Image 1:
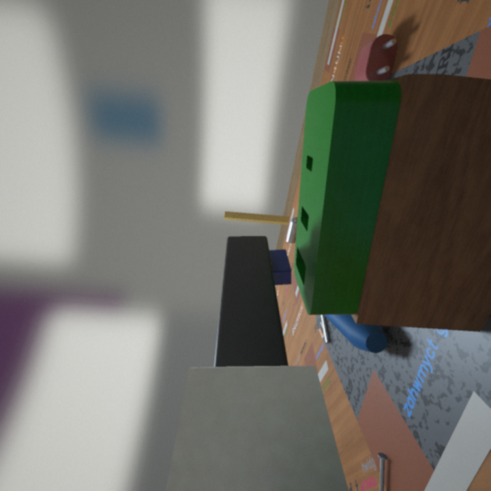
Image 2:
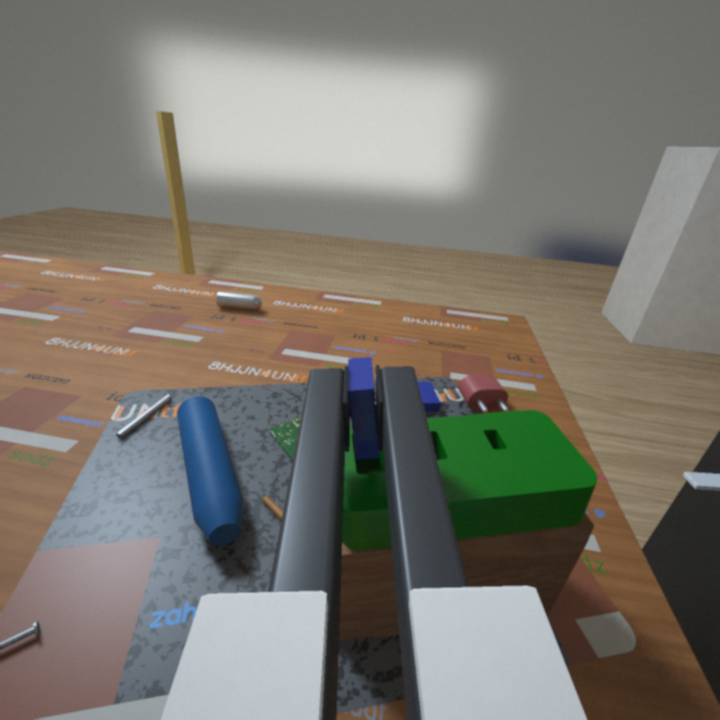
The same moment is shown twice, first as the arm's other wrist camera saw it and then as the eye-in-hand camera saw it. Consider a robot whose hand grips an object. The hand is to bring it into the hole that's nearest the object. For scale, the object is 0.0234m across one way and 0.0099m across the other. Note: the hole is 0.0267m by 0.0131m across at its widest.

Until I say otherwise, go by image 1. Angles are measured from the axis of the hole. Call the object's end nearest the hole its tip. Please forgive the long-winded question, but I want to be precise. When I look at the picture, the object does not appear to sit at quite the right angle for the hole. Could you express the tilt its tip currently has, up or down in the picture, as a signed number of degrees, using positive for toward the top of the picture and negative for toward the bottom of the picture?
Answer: +3°

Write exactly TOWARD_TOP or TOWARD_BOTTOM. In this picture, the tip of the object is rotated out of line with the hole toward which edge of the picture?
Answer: TOWARD_TOP

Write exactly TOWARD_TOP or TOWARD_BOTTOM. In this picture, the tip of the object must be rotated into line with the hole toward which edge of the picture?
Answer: TOWARD_BOTTOM
